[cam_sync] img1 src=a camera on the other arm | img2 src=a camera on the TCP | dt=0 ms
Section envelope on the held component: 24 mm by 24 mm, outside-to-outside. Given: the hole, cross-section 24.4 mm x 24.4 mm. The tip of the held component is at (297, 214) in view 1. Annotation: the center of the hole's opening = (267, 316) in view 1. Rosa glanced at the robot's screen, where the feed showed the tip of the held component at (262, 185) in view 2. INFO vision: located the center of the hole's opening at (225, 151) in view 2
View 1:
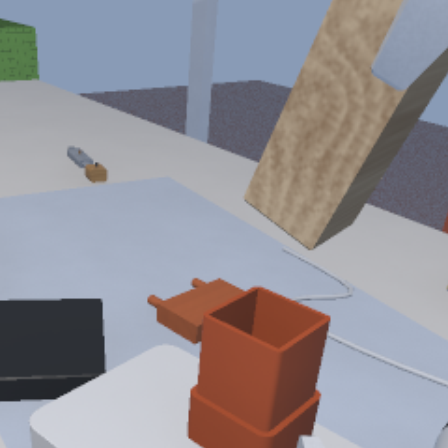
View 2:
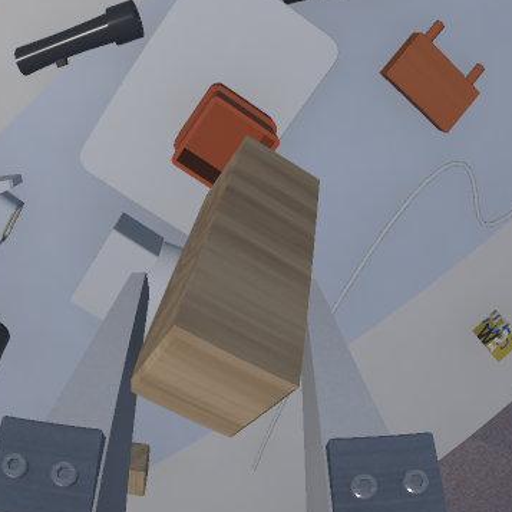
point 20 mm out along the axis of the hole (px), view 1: (277, 252)
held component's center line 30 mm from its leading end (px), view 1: (350, 117)
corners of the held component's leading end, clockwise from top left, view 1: (246, 202), (288, 183), (346, 225), (308, 249)
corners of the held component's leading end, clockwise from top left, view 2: (249, 138), (314, 178), (273, 228), (212, 192)
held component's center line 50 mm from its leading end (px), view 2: (228, 309)
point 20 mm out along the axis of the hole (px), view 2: (225, 164)
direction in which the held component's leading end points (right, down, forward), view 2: [0.15, -0.54, 0.83]
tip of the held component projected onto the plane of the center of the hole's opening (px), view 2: (256, 164)
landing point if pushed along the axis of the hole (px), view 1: (283, 300)
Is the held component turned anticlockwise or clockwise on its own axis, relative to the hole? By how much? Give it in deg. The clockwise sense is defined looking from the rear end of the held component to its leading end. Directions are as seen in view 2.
anticlockwise, 3°
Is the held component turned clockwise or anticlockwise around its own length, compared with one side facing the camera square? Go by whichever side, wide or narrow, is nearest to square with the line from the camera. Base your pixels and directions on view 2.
clockwise
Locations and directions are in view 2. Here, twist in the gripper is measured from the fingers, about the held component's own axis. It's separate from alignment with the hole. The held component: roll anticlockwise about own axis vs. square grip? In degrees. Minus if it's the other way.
-28
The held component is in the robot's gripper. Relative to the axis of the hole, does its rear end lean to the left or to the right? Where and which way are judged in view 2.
left
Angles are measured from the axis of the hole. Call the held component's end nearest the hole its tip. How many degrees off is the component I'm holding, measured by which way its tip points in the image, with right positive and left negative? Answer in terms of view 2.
12°
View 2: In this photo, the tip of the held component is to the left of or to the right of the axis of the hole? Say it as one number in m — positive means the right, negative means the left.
0.0104
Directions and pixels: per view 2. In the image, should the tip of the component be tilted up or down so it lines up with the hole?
down
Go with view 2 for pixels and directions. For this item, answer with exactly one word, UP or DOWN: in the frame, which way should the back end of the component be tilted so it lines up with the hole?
UP
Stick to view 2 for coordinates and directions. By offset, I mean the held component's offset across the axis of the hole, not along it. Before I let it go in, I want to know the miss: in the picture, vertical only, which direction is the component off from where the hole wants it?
Down
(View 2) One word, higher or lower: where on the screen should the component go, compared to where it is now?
higher
